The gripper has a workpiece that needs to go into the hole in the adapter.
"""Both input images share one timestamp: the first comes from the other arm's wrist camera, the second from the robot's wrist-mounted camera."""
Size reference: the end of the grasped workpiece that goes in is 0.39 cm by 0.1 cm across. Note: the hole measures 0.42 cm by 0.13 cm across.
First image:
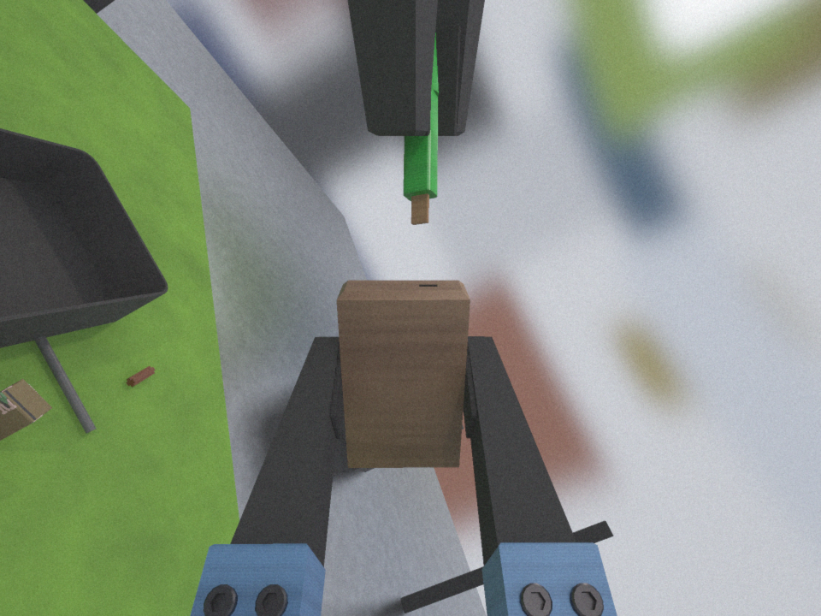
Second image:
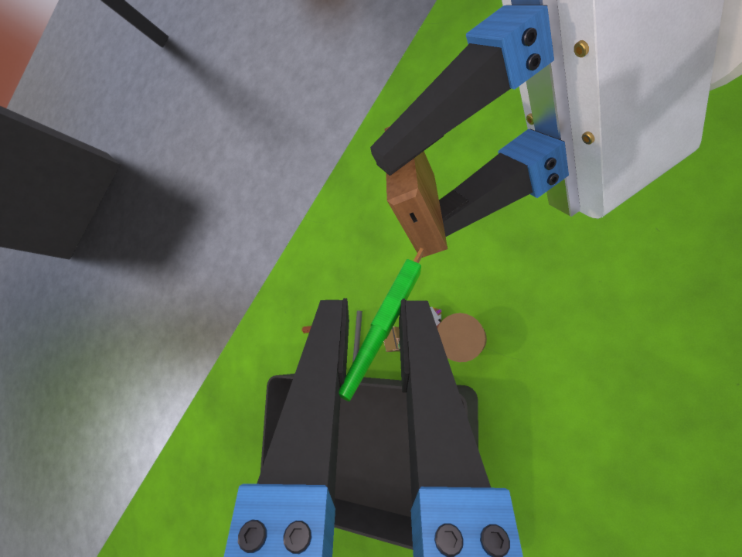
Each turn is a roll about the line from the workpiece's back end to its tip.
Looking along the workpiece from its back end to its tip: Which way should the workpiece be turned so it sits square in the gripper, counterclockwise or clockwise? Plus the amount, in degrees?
clockwise, 3 degrees
